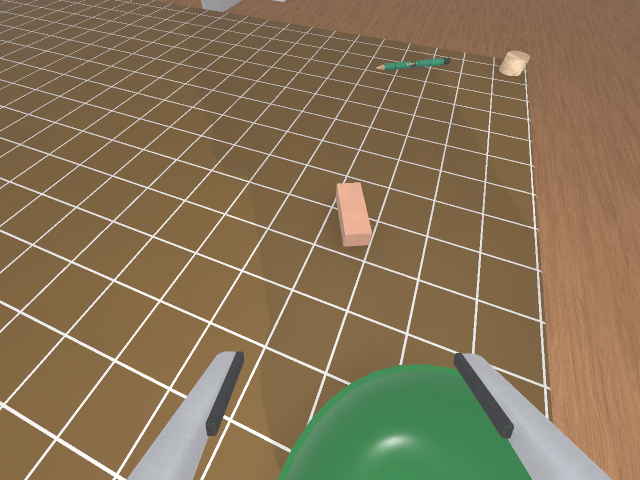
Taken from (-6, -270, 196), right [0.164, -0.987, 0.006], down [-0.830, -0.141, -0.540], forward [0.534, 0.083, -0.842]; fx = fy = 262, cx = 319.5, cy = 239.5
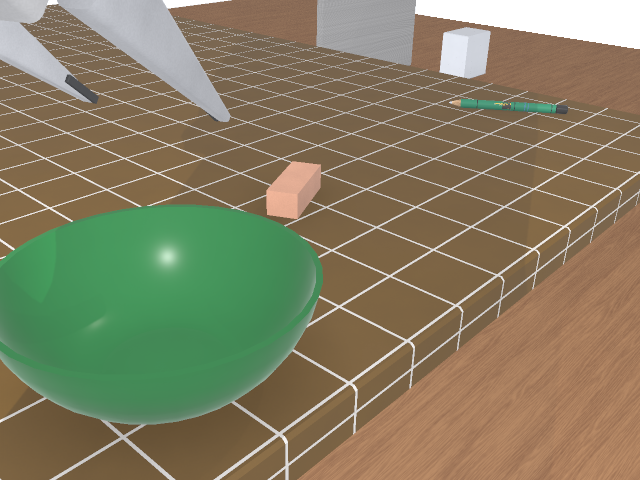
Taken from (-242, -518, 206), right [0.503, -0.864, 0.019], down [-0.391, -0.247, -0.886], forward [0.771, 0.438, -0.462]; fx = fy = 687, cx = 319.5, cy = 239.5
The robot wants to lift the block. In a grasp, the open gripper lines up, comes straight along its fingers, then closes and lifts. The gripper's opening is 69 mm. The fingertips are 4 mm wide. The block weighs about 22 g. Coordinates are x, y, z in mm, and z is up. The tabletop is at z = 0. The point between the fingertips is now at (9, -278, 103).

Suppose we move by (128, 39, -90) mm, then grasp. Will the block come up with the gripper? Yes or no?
No

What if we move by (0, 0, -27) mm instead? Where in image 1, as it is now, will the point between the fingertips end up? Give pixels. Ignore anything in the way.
(342, 367)

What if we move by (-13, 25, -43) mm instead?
(281, 394)

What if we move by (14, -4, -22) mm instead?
(356, 331)

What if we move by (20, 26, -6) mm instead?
(287, 293)
